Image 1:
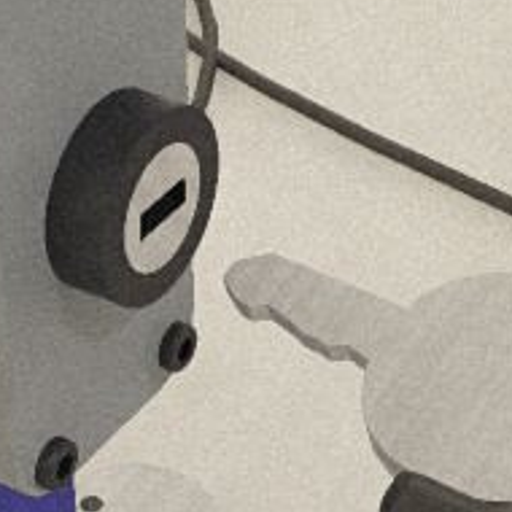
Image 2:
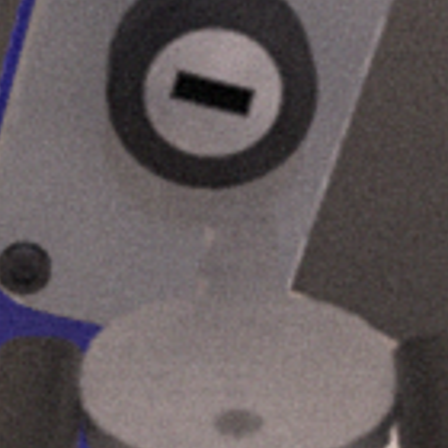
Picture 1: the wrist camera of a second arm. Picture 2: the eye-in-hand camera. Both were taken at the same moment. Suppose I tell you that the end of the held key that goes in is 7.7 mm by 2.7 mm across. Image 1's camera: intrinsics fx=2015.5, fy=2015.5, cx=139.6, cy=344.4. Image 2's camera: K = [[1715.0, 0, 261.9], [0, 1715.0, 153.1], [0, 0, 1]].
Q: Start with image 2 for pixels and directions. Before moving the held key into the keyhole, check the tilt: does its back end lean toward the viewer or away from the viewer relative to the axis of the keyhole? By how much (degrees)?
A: 0°
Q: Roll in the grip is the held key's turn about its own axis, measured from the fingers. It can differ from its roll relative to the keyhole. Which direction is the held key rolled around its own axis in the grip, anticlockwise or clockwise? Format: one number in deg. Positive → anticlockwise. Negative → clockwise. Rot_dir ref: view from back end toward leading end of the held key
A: 0
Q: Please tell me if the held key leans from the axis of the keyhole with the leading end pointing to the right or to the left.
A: Right
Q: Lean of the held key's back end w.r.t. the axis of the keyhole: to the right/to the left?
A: Left
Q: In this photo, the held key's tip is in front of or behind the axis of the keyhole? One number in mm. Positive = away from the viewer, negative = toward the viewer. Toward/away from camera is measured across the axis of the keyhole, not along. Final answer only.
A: +11.6
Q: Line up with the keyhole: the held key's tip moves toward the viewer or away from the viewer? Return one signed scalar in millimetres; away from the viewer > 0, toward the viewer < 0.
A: -11.6
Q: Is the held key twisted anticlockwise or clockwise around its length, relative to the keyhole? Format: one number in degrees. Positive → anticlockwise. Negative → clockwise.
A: +17
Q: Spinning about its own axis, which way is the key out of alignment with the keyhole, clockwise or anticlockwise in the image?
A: It's out anticlockwise.
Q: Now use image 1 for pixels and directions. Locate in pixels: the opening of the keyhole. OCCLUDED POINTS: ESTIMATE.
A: (162,208)
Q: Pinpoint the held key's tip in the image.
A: (230,276)
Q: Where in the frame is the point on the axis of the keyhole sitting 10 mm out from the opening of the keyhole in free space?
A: (247,237)
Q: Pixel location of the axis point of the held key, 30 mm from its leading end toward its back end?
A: (482,383)
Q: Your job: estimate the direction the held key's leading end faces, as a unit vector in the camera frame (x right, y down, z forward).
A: [-0.80, -0.37, 0.48]
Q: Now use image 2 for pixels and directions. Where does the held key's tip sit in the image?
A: (238,214)
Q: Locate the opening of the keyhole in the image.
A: (212,93)
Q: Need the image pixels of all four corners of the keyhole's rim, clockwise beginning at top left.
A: (177,68), (256,89), (247,118), (168,98)
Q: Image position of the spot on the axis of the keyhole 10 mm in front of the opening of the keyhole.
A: (217,133)
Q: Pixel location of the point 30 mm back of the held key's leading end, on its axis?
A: (238,374)
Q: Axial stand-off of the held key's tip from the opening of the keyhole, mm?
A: 4.5 mm
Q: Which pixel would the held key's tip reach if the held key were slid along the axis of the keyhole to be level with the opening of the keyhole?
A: (235,195)
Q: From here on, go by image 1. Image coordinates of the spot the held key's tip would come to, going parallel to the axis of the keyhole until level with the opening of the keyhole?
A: (194,263)
